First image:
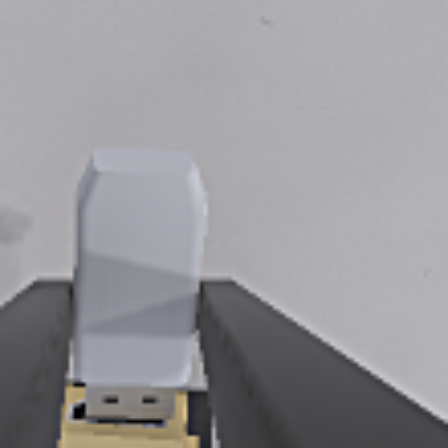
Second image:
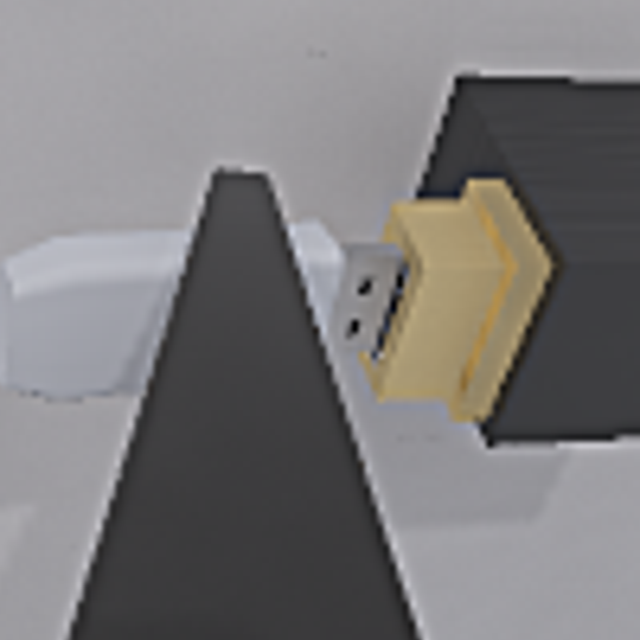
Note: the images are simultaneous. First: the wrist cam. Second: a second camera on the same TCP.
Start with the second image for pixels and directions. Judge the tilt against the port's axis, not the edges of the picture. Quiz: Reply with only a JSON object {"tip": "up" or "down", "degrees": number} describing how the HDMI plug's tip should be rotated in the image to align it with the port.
{"tip": "down", "degrees": 3}
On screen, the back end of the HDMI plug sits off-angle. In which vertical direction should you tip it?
Up
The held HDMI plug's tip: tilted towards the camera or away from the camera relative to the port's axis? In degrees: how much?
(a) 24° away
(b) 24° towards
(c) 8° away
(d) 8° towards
c
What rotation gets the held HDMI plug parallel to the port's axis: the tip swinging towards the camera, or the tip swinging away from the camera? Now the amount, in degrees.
towards, 8°
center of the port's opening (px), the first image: (118, 411)
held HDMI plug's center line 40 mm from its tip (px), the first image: (141, 200)
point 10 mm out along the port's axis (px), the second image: (305, 305)
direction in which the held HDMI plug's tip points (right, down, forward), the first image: [-0.04, 0.85, 0.52]
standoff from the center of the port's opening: 0.7 mm
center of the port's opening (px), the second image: (384, 303)
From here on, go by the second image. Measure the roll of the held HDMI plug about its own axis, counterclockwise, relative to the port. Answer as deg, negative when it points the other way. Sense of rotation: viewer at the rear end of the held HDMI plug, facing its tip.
+6
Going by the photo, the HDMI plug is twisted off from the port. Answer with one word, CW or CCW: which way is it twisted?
CCW
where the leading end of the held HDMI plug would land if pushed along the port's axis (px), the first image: (128, 412)
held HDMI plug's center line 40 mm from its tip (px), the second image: (58, 319)
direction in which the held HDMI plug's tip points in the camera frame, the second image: [0.90, -0.08, 0.44]
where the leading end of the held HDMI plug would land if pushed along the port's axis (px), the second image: (388, 293)
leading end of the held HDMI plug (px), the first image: (128, 408)
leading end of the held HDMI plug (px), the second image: (382, 293)
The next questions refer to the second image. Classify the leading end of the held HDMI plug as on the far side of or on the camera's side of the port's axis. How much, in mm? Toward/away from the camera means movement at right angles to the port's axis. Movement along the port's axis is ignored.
camera's side, 1.1 mm
